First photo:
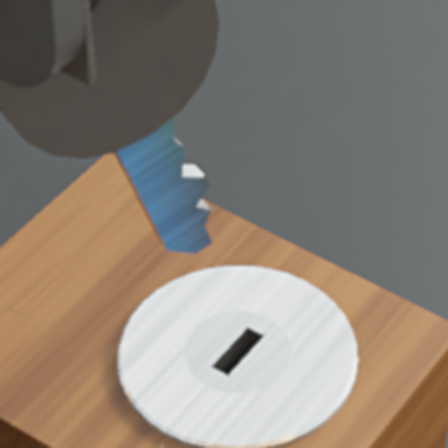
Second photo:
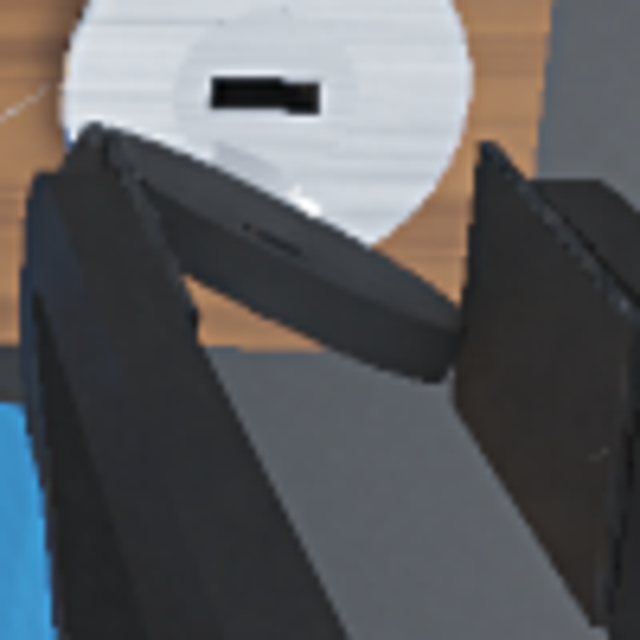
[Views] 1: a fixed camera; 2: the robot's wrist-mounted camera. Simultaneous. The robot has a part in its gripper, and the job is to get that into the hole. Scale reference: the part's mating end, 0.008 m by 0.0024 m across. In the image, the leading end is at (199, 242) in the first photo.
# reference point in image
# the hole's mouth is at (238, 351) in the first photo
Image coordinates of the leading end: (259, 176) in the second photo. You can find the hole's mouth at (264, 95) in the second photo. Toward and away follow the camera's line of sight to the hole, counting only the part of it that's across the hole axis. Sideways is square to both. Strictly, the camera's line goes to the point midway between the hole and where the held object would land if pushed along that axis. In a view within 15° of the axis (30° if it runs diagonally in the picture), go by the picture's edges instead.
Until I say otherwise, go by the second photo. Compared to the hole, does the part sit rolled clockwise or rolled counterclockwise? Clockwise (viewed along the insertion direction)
clockwise

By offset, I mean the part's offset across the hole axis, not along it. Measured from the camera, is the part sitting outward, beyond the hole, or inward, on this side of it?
Inward

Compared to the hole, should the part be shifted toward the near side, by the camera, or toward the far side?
Toward the far side, 4.3 mm.

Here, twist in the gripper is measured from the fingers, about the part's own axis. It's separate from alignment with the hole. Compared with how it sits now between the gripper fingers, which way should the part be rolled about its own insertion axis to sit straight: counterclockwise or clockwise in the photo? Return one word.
counterclockwise

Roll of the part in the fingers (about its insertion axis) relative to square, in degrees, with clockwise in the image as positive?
25°

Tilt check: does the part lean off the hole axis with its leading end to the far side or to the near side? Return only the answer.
far side

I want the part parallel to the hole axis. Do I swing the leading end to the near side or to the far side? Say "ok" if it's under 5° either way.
near side

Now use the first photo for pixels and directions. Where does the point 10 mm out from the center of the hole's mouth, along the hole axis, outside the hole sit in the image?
(237, 300)

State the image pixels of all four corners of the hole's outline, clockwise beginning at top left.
(247, 326), (265, 335), (228, 376), (210, 367)

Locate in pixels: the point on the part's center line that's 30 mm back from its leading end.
(110, 60)

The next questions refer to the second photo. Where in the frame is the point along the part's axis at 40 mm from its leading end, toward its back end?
(261, 268)

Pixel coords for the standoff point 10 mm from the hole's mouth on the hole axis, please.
(291, 137)

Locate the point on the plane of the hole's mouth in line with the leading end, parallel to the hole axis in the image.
(199, 72)

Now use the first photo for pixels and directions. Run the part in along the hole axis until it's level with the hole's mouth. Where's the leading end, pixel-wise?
(203, 370)

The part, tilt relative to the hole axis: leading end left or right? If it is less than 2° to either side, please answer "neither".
right

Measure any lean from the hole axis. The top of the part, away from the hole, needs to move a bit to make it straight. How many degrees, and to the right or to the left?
16° to the right

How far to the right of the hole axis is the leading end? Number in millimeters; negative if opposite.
-4.5

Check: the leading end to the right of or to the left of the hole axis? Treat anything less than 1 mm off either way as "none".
left
